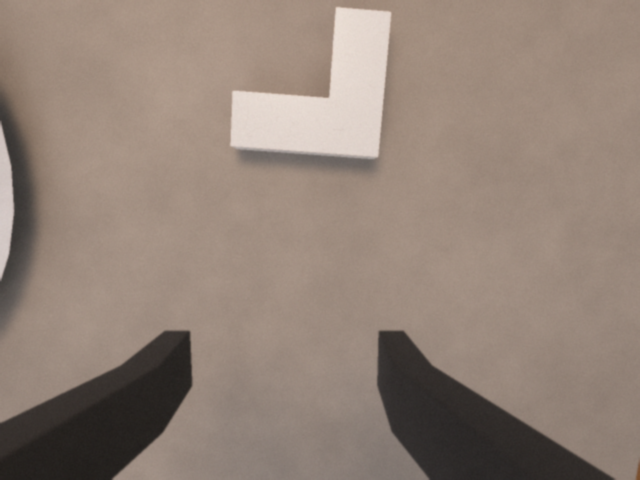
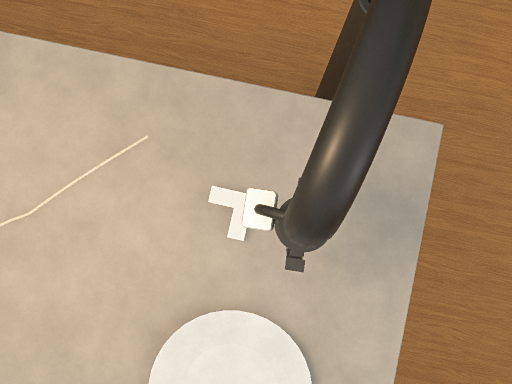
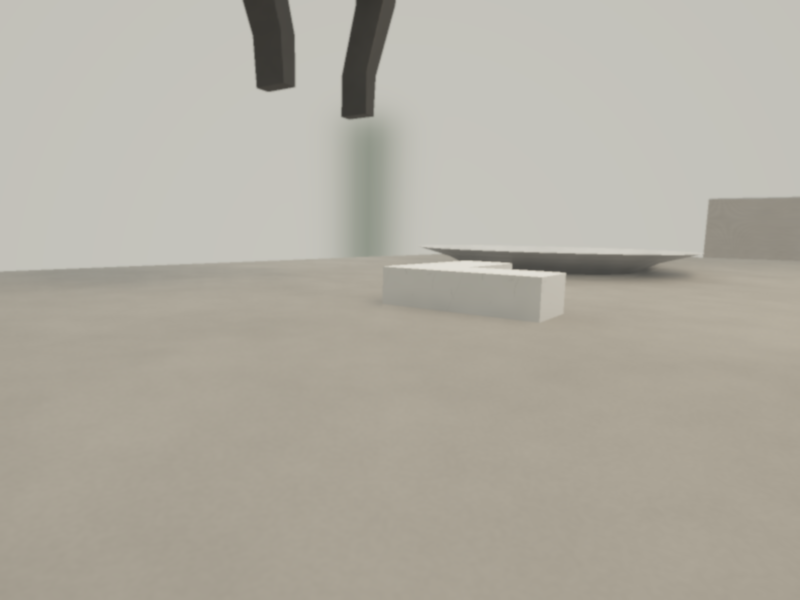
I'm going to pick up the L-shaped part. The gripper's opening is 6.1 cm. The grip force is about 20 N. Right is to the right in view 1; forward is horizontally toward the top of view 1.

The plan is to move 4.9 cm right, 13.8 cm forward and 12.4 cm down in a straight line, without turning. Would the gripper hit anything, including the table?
Yes.
